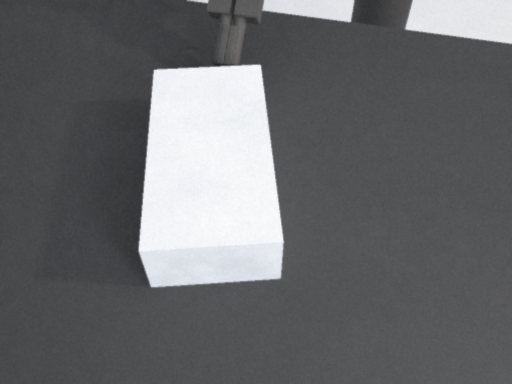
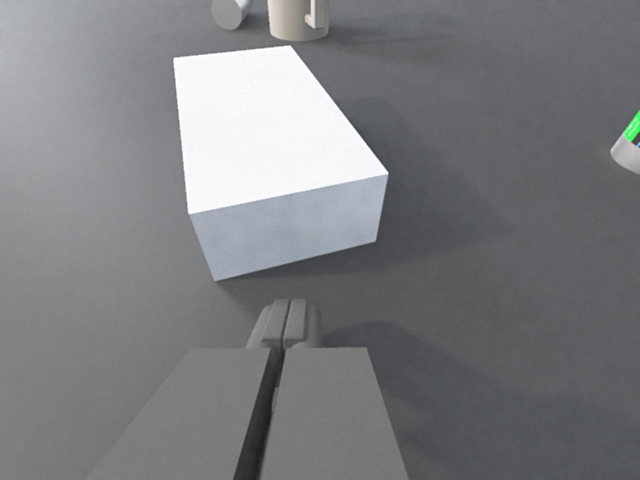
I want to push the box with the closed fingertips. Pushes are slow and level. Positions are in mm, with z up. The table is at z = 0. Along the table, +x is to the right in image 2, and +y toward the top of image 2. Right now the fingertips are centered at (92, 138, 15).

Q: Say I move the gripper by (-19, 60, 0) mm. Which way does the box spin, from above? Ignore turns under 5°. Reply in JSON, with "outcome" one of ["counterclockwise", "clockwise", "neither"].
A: {"outcome": "neither"}

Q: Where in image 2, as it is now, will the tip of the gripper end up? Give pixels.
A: (261, 214)

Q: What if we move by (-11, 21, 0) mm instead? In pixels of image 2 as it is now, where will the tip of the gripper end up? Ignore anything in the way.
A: (269, 275)

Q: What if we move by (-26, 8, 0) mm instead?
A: (229, 301)
